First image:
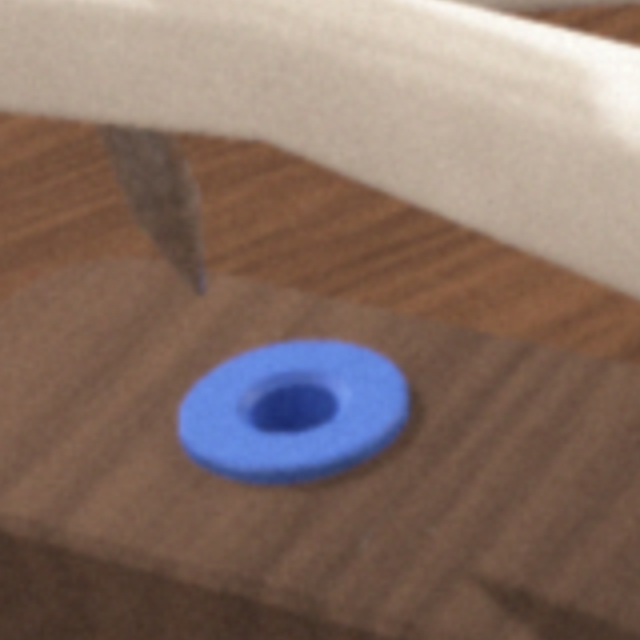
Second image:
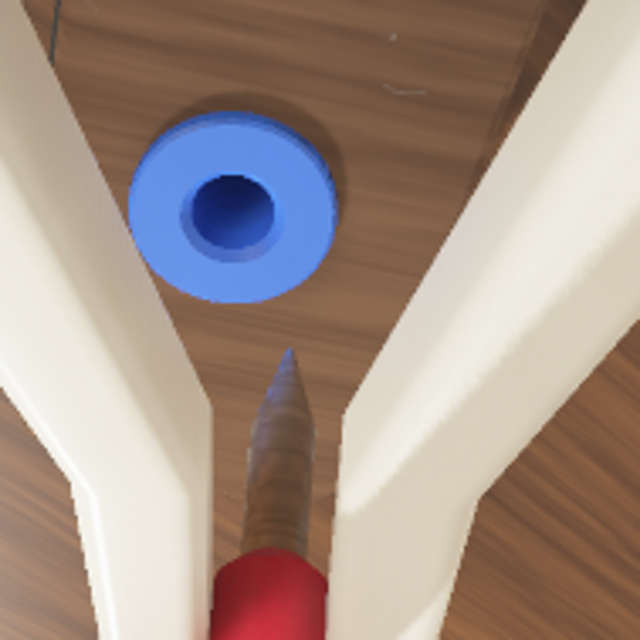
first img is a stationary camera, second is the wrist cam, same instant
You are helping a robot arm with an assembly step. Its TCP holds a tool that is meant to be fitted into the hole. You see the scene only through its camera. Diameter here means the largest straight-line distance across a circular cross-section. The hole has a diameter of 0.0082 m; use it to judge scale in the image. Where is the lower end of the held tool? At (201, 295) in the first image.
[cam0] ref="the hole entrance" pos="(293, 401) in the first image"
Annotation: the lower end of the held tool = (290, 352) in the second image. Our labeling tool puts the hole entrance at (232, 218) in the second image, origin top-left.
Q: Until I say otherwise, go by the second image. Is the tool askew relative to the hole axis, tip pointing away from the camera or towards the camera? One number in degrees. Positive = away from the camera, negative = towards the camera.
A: -14

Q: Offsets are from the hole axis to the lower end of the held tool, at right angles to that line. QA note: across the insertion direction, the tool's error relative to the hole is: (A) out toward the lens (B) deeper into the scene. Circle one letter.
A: B

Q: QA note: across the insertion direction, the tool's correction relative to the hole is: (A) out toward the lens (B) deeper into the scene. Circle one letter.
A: A
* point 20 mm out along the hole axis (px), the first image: (266, 207)
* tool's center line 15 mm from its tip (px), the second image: (279, 488)
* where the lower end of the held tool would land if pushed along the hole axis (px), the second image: (295, 256)
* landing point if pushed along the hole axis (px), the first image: (223, 438)

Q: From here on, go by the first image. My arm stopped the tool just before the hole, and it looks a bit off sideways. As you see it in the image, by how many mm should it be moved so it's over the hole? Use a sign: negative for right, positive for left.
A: -6.4 mm

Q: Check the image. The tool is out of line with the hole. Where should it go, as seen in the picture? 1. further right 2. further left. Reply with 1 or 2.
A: 1

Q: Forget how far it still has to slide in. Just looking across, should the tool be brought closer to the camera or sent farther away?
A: farther away

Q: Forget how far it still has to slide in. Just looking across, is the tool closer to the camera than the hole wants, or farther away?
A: closer
